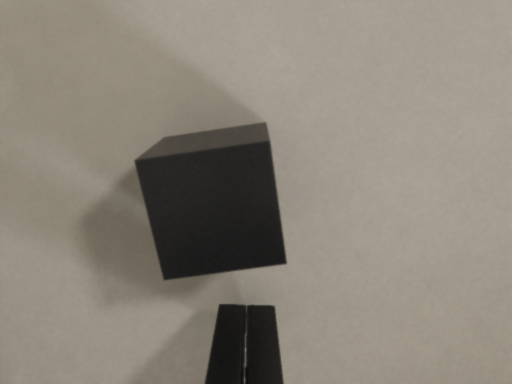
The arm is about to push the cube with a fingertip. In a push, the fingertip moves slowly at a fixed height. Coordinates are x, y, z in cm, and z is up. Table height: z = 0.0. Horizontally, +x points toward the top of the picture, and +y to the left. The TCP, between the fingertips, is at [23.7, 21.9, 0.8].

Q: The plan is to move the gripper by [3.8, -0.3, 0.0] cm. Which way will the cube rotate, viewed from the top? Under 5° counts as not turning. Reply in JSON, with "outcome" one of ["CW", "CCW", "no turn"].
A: {"outcome": "CCW"}
